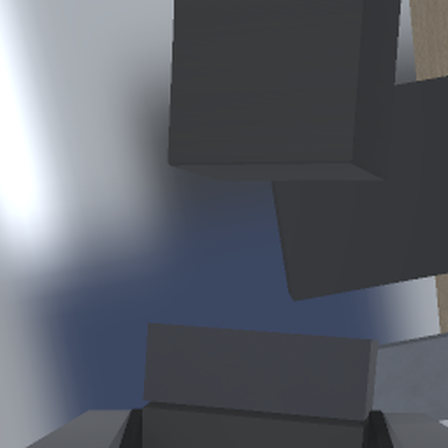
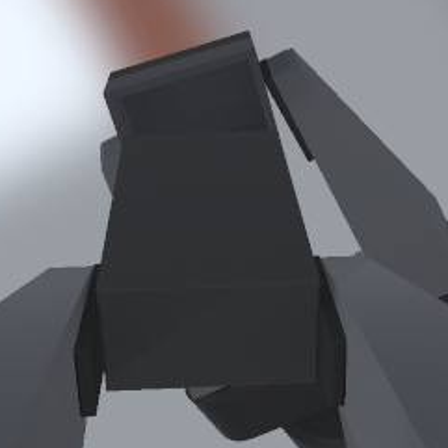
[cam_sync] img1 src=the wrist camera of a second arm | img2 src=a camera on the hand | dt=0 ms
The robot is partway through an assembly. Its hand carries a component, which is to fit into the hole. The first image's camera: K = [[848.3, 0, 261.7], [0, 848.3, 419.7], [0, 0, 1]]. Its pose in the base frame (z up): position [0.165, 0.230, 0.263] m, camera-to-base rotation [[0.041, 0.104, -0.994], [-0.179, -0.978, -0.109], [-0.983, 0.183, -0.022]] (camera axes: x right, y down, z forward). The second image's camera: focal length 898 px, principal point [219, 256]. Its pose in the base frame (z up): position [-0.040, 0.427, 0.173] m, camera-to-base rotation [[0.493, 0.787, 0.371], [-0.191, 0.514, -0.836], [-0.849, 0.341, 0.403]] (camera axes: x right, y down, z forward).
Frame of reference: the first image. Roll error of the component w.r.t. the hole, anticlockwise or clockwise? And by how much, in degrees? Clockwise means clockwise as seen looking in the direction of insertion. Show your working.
Across its tip, its midline runs from [194, 173] to [370, 172]
Matched to the hole, that would run from [184, 169] to [375, 176]
So it's rolled about 15° clockwise
Final answer: clockwise, 15°

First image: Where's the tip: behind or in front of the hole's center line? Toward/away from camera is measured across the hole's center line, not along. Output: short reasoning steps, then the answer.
The first image: tip at [278, 172], hole at [269, 332]
The second image: tip at [202, 171], hole at [192, 116]
Let g be the gap along the axis, d the offset away from the first image's camera, and s the offset to the right in the first image
s ≈ -0.5 mm
In the first image it looks 27.0 mm out along the axis: 1.0 g = 27.0
In the second image it looks 12.1 mm out along the axis: 0.26 g - 0.86 d - 0.44 s = 12.1
Solving: g = 27.0 mm, d = -5.7 mm
Final answer: in front

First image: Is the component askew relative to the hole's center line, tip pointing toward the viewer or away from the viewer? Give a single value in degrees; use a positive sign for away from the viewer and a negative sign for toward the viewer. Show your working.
Tip at [278, 172]
20 mm back along its center line: [285, 49]
If it were straight, that would be at [287, 51]
The difference has a component of 1.8 px toward the viewer
At about 1.99 px/mm, that's 1.8 / 1.99 = 0.9 mm
Its rear end leans asin(0.9 / 20) = 3° that way, so its tip points away from the viewer
Final answer: 3
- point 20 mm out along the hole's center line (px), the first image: [277, 219]
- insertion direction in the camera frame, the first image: [-0.08, 0.99, 0.10]
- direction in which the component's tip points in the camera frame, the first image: [-0.06, 0.99, 0.14]
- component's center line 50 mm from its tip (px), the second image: [207, 280]
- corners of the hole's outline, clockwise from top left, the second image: [114, 99], [248, 58], [269, 132], [139, 170]
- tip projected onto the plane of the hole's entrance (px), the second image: [200, 136]
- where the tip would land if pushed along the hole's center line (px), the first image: [266, 331]
